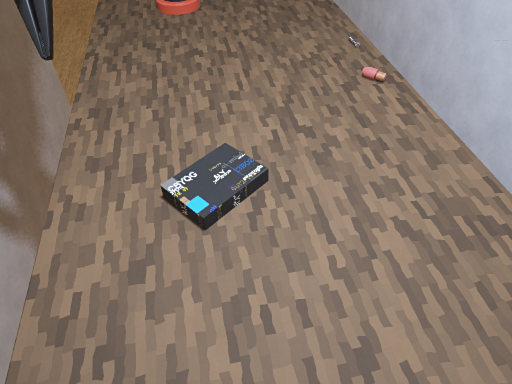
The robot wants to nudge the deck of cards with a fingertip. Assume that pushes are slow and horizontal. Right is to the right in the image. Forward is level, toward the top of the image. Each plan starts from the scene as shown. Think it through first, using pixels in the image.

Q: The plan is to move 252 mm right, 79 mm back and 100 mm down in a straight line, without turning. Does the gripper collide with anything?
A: Path of the gripper's tip: (47, 59) to (268, 168)
Height above the table: 101 mm to 1 mm
After 222 mm, a finger hits the deck of cards at (221, 145).
Answer: Yes

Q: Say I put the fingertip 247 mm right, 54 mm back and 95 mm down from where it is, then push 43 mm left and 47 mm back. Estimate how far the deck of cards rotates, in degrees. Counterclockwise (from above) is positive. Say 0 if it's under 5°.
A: Center of mass: (216, 182)
Path: (263, 151) to (226, 178)
Looking along the push, its line passes 1 mm left of the center of mass.
That leaves almost no lever to turn it.
Answer: 0

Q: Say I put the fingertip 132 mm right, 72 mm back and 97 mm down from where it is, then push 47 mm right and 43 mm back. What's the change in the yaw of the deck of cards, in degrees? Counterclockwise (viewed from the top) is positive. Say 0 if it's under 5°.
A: Center of mass: (216, 182)
Path: (168, 163) to (203, 188)
Looking along the push, its line passes 12 mm right of the center of mass.
Pushing on the right turns it counterclockwise.
Answer: 15
